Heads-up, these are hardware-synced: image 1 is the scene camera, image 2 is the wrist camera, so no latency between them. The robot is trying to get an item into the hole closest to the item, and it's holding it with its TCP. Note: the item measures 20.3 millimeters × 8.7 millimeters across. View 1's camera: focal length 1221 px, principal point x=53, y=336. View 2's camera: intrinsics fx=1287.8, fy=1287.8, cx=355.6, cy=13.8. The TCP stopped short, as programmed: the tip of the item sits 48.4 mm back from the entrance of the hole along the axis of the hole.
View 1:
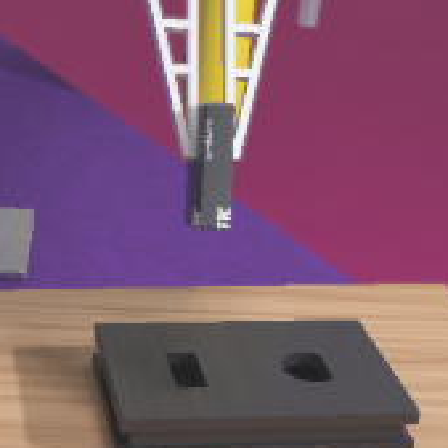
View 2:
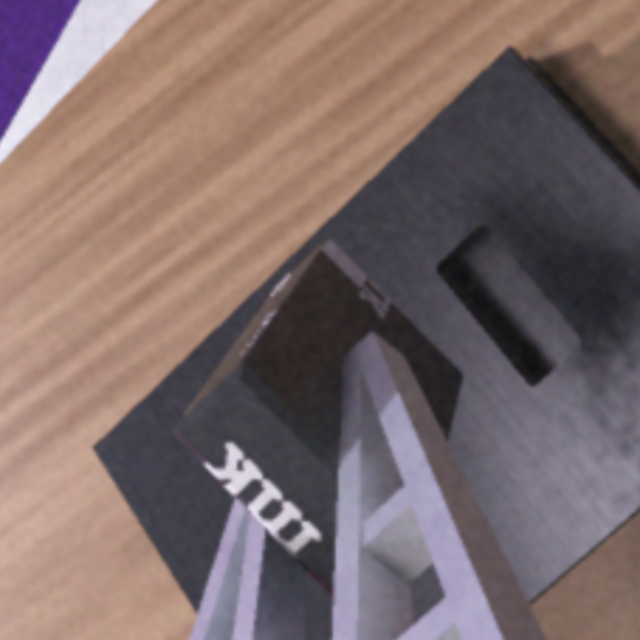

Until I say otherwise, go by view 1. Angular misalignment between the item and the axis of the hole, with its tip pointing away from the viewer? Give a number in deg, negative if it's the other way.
-21
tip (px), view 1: x=205, y=227
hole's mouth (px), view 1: x=186, y=369
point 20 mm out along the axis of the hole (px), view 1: x=192, y=313
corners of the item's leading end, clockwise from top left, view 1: x=185, y=225, x=210, y=226, x=226, y=230, x=201, y=229
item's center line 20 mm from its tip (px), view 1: x=209, y=159
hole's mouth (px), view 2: x=506, y=304
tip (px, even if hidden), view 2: x=369, y=330
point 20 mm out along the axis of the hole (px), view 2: x=461, y=309
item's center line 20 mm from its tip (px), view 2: x=333, y=409
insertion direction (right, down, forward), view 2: [0.39, 0.17, 0.91]
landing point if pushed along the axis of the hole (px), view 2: x=500, y=312
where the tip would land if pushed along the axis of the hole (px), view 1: x=190, y=368
